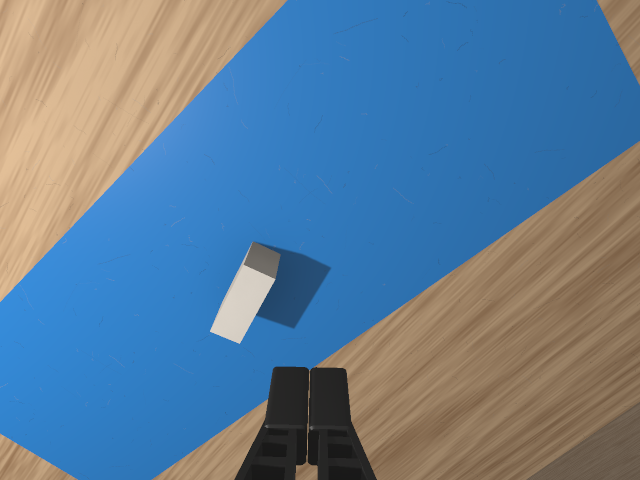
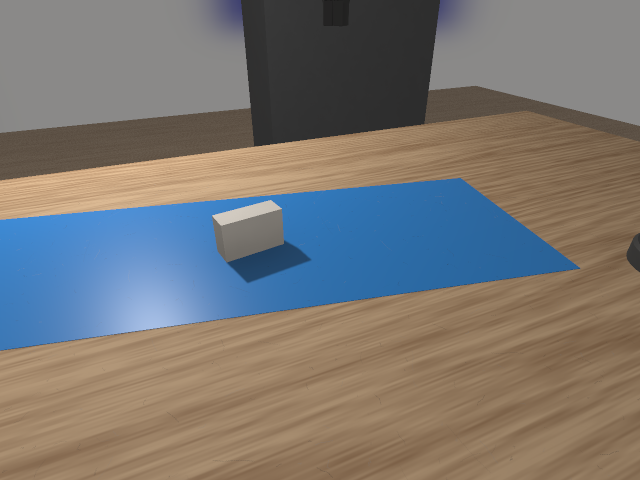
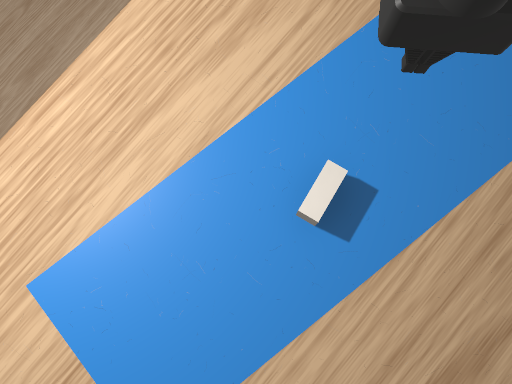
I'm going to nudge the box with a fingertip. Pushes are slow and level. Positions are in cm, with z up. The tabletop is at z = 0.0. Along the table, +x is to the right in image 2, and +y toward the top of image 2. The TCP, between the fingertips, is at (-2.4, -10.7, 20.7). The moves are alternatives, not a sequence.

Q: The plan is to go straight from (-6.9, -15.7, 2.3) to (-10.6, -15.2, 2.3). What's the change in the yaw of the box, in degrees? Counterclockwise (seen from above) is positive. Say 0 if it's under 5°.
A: 26

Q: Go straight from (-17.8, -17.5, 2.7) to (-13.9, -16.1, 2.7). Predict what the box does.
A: It slides along with almost no turn.

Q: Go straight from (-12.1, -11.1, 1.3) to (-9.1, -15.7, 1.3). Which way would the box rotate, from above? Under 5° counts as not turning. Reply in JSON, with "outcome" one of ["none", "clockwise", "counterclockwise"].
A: {"outcome": "clockwise"}
